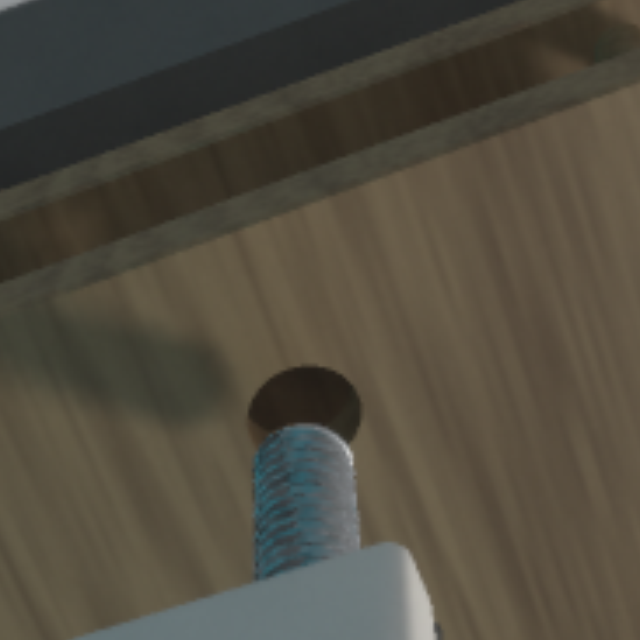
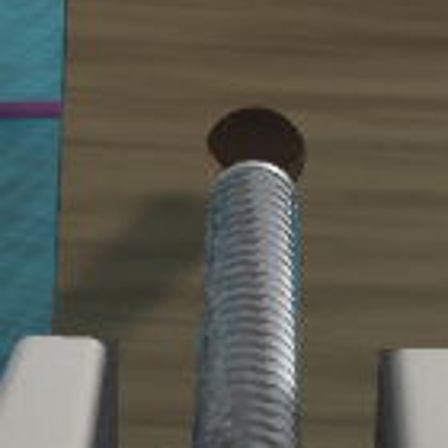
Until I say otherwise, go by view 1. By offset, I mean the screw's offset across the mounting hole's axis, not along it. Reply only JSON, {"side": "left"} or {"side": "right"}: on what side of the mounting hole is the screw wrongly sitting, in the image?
{"side": "left"}
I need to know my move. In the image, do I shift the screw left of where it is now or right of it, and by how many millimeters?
Right of it, 1.1 mm
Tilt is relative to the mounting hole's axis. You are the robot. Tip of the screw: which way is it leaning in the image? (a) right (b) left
a
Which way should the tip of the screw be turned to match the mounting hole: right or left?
Left
